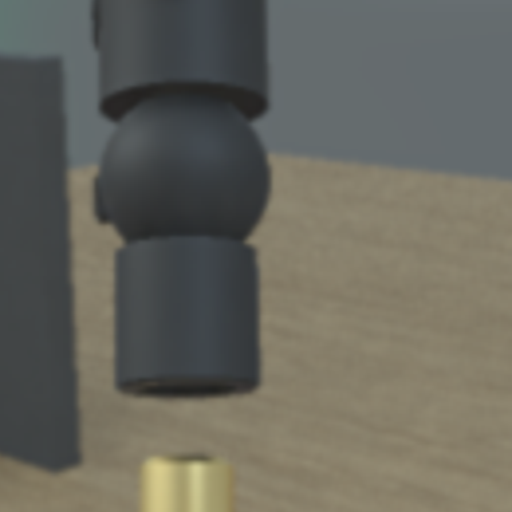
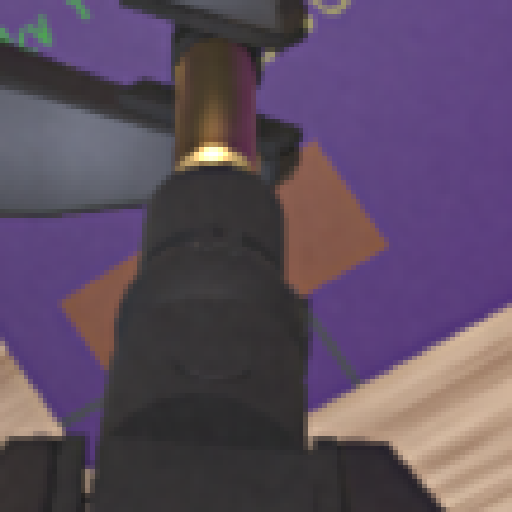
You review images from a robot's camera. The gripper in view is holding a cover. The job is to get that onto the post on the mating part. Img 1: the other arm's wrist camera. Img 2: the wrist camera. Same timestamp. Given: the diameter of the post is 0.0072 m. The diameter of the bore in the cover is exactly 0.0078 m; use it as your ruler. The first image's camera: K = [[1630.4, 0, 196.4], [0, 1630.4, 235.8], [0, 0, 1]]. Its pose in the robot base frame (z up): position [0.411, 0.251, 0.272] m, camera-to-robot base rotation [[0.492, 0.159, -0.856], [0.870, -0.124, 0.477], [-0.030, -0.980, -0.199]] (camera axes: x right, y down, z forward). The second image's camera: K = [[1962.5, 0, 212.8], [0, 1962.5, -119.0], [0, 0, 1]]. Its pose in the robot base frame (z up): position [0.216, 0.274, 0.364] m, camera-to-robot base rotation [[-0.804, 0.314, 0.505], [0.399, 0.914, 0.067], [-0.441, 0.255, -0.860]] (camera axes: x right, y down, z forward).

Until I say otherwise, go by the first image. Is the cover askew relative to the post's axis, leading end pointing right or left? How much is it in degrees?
right, 1 deg
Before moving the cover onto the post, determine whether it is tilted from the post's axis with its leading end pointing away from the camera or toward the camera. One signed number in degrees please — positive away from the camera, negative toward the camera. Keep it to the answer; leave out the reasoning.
1
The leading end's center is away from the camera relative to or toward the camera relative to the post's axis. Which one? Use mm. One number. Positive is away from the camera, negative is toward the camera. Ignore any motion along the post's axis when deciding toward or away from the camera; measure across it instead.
0.0
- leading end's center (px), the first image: (187, 390)
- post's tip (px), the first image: (186, 459)
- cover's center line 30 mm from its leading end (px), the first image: (182, 24)
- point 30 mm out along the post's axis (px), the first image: (188, 89)
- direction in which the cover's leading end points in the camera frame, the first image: [0.02, 0.97, -0.23]
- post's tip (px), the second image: (214, 190)
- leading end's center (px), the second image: (215, 224)
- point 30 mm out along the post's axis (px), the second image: (212, 403)
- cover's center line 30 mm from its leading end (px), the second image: (203, 444)
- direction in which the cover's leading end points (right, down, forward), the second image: [0.03, -0.32, 0.95]
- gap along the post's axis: 5.4 mm
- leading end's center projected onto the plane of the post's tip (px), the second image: (215, 191)
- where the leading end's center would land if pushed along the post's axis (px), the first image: (187, 459)
